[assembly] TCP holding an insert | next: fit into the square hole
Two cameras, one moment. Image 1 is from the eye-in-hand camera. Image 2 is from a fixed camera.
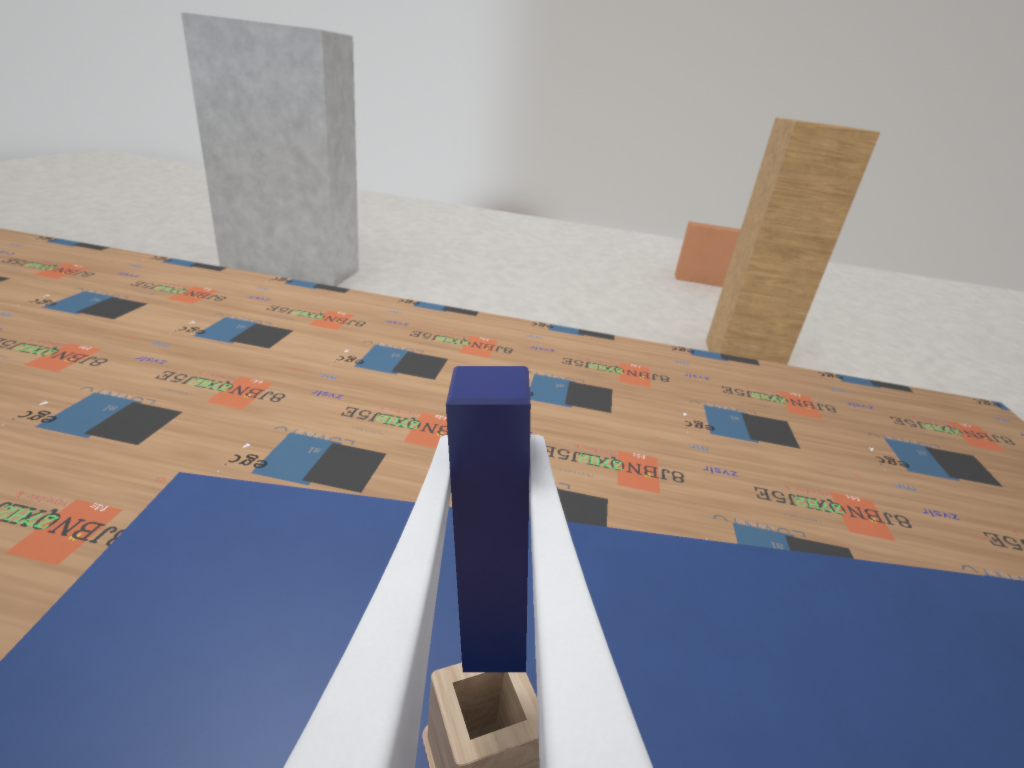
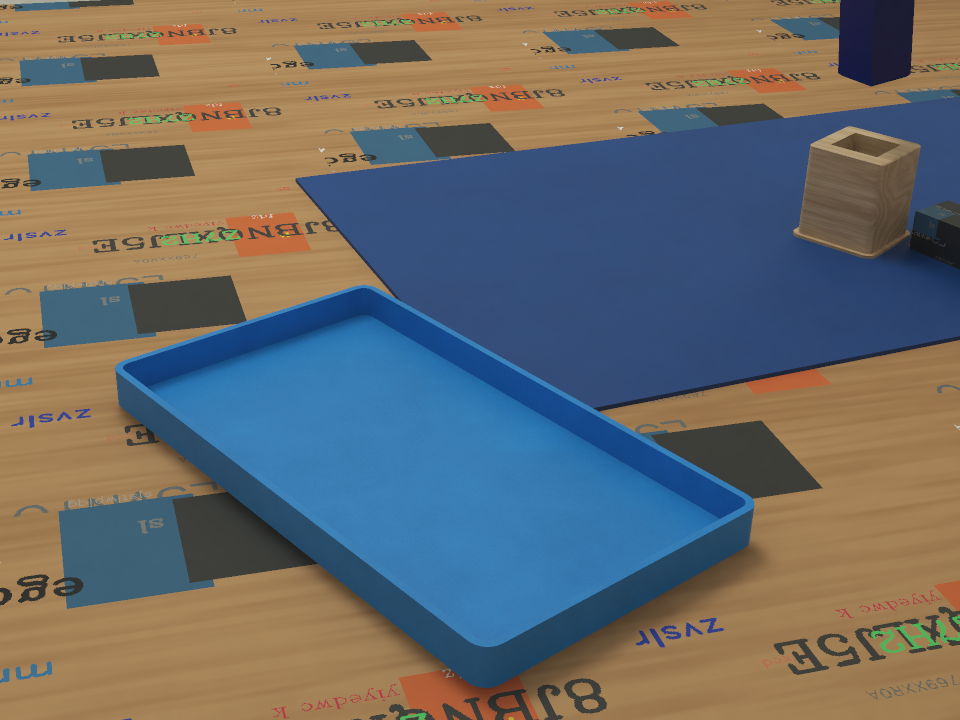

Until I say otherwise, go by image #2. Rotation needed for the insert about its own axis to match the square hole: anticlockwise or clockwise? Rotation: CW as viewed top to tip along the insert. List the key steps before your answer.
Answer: Across its tip, its midline runs from [856, 81] to [891, 71]
Matched to the square hole, that would run from [863, 82] to [884, 70]
So it's rolled about 22° clockwise
Answer: Anticlockwise

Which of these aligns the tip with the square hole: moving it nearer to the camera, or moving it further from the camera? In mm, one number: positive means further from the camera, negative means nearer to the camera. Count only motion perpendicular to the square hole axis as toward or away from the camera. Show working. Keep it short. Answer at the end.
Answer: Image #2: tip at [873, 76], square hole at [865, 144]
Image #1: tip at [495, 646], square hole at [488, 700]
Let g be the gap along the axis, d the offset away from image #2's camera, and s the offset to the right in image #2
s ≈ -1.2 mm
In image #2 it looks 27.8 mm out along the axis: 0.95 g + 0.32 d = 27.8
In image #1 it looks -0.7 mm across the axis (right is positive): 0.59 d + 0.81 s = -0.7
Solving: g = 29.1 mm, d = 0.5 mm
Answer: -0.5

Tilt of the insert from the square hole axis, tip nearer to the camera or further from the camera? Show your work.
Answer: If it were straight, the insert would be seen about 74° from end-on
It's seen about 71° from end-on
Its top leans 74 - 71 = 3° nearer to the camera, so its tip points further from the camera
Answer: Further

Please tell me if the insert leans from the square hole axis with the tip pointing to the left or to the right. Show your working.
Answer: Tip at [873, 76]
20 mm back along its center line: [875, 28]
If it were straight, that would be at [881, 28]
The difference has a component of 5.5 px to the left
At about 2.55 px/mm, that's 5.5 / 2.55 = 2.2 mm
Its top leans asin(2.2 / 20) = 6° that way, so its tip points to the right
Answer: Right

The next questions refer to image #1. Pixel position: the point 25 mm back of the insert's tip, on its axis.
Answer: [494, 594]

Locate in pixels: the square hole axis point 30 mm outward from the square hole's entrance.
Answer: [496, 648]

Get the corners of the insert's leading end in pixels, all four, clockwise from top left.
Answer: [470, 624], [521, 624], [522, 671], [466, 671]

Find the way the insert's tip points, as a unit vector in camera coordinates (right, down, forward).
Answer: [0.00, 0.89, 0.46]

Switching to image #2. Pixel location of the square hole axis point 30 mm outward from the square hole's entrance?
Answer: [877, 74]

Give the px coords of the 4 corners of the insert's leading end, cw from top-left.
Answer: [842, 75], [876, 66], [906, 76], [871, 86]

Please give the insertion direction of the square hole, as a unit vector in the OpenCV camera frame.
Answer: [-0.03, 0.88, 0.47]

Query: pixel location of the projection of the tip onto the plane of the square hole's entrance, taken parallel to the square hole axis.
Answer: [863, 144]

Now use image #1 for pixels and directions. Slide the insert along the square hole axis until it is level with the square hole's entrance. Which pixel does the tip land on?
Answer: [487, 697]
